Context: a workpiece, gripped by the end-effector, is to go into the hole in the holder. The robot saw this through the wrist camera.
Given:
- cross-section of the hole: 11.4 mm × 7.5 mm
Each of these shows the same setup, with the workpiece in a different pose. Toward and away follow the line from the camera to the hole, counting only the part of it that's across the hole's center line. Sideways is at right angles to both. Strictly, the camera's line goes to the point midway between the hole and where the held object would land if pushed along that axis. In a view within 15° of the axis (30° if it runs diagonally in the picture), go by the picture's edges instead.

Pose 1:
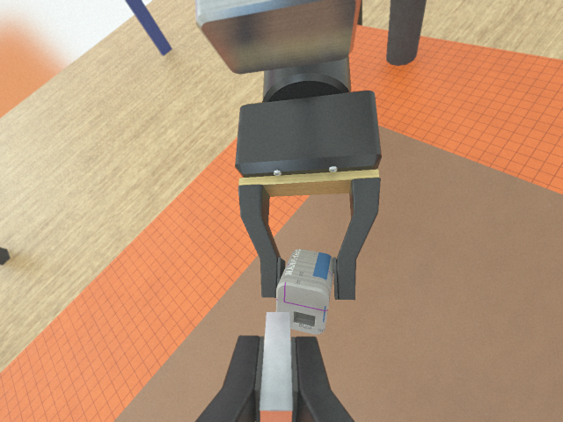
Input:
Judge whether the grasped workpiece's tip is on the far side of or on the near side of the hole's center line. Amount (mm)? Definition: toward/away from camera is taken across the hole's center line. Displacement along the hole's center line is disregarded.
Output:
Near side, 8.0 mm
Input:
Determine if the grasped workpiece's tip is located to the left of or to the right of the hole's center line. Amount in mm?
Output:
Left, 12.8 mm
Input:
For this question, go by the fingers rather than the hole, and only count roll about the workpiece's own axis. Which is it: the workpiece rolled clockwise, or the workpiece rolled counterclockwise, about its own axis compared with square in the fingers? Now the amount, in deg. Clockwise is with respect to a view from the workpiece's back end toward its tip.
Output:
0°
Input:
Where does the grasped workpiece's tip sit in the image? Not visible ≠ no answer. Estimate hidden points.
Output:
(277, 317)
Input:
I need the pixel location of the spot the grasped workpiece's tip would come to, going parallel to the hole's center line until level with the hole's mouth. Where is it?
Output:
(284, 300)
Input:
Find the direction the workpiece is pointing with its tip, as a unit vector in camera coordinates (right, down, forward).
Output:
[0.00, -0.43, 0.90]

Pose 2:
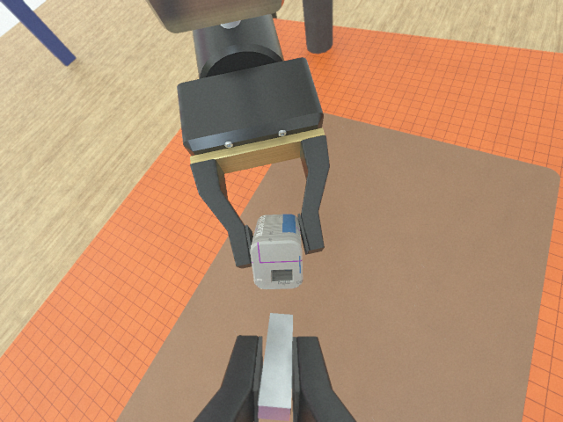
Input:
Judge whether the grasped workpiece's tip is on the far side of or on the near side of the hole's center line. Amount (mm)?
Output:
Far side, 9.2 mm
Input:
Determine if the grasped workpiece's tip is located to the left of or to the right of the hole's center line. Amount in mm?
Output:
Right, 0.3 mm
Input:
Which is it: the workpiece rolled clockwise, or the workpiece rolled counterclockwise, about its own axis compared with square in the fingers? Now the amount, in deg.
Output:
Clockwise, 1°
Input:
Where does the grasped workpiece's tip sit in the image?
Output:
(281, 319)
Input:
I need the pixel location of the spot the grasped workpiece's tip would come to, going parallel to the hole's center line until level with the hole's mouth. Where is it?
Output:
(282, 289)
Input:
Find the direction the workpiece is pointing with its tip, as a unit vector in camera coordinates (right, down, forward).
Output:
[0.06, -0.36, 0.93]

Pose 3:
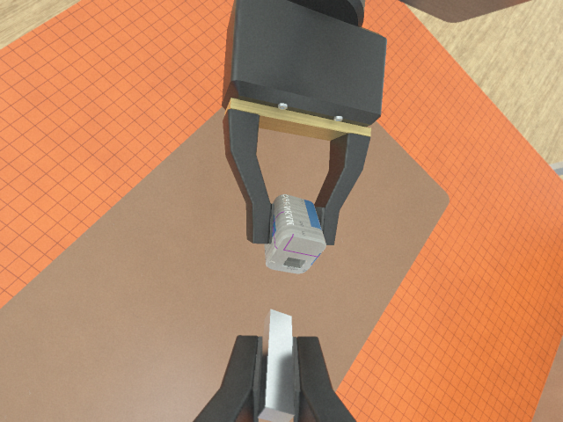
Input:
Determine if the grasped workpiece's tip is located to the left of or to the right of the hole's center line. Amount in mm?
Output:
Left, 12.4 mm
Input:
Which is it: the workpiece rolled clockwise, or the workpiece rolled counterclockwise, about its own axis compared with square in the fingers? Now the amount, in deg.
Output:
Clockwise, 24°
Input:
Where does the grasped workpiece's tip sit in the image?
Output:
(278, 317)
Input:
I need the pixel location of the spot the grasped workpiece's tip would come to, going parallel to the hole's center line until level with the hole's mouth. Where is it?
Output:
(272, 266)
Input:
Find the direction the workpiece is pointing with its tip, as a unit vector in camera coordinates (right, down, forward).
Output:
[0.00, -0.43, 0.90]

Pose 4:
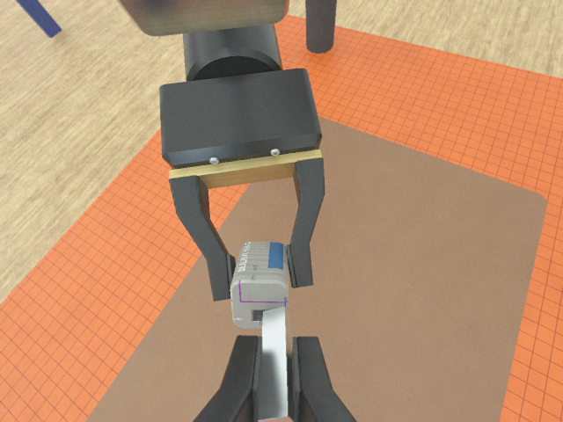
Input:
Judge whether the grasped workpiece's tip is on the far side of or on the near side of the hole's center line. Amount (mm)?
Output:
Near side, 4.5 mm
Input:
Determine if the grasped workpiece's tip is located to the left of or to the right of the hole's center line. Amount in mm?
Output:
Right, 5.9 mm
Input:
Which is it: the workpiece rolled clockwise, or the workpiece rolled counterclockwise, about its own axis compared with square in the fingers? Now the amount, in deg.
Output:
Counterclockwise, 23°
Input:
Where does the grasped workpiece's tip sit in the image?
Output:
(276, 312)
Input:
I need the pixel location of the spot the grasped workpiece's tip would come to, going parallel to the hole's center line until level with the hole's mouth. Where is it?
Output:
(276, 310)
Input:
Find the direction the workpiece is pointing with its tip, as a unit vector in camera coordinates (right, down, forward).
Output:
[-0.02, -0.59, 0.81]

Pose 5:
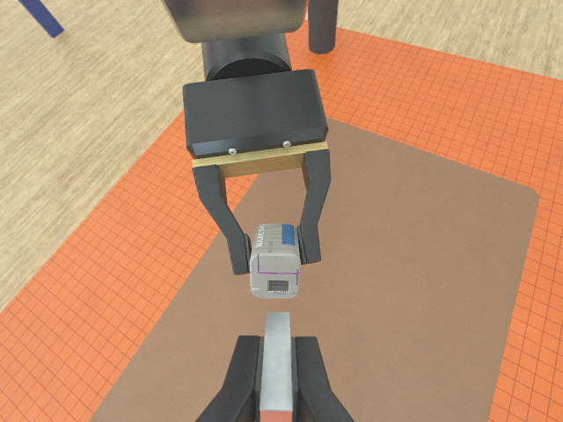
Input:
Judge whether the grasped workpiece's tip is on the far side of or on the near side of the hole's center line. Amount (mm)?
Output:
0.0 mm
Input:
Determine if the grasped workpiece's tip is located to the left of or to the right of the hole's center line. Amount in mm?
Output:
0.0 mm
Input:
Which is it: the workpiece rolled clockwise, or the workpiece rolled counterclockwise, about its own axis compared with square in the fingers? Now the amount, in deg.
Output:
0°
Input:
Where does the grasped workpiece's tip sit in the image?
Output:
(277, 317)
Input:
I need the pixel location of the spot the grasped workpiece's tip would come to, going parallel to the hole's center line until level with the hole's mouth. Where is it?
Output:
(278, 286)
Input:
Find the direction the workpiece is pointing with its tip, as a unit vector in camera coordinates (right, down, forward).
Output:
[0.00, -0.43, 0.90]

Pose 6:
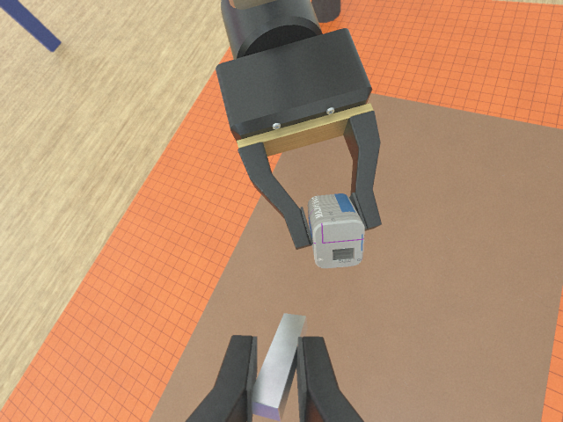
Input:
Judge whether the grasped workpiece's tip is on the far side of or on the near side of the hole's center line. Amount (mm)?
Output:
Far side, 9.4 mm
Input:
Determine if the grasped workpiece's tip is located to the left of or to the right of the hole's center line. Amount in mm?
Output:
Left, 30.0 mm
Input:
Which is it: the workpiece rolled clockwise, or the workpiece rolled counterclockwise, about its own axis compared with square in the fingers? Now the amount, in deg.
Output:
Counterclockwise, 10°
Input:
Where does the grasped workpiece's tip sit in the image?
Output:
(295, 320)
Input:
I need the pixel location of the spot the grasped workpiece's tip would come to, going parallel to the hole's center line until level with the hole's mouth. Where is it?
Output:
(293, 275)
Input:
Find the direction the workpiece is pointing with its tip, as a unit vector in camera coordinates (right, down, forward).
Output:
[0.31, -0.37, 0.88]

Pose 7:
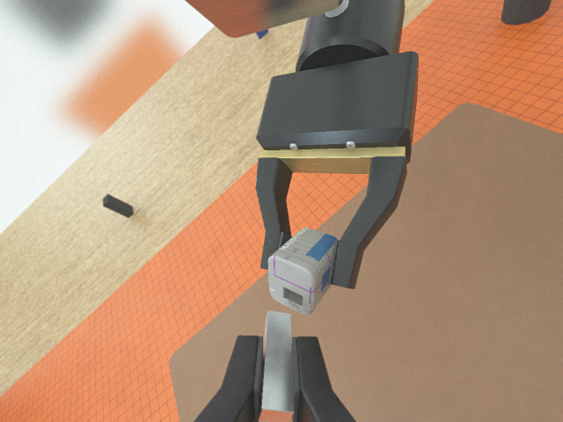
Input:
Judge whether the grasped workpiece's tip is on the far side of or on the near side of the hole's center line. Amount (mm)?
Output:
Far side, 1.5 mm
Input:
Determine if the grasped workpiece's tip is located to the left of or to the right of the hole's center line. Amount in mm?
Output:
Right, 0.8 mm
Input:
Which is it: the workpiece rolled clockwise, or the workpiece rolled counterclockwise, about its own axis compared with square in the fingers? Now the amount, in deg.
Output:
Clockwise, 10°
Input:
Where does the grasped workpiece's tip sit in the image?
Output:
(278, 317)
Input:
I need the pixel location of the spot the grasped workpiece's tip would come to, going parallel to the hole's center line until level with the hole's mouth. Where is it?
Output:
(292, 299)
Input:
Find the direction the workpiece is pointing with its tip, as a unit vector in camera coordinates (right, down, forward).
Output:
[0.00, -0.43, 0.90]

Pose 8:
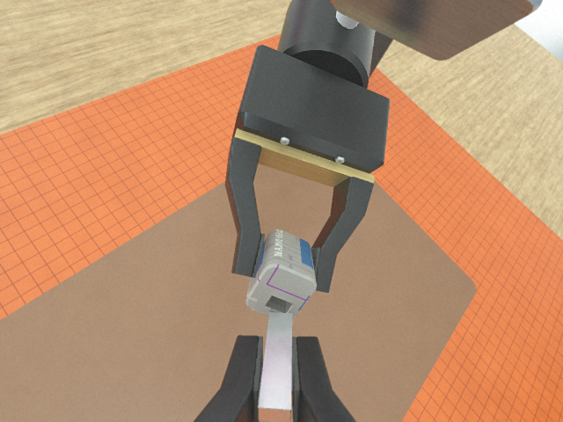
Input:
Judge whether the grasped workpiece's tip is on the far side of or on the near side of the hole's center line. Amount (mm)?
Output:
Far side, 4.0 mm
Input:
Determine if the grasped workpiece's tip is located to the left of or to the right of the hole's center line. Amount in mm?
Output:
Right, 1.1 mm
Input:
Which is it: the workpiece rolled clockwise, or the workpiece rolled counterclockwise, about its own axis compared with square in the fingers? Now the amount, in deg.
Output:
0°
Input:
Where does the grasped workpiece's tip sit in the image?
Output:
(280, 317)
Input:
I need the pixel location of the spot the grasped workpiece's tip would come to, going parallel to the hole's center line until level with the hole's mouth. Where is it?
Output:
(280, 311)
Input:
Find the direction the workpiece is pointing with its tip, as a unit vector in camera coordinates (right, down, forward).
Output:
[0.05, -0.41, 0.91]
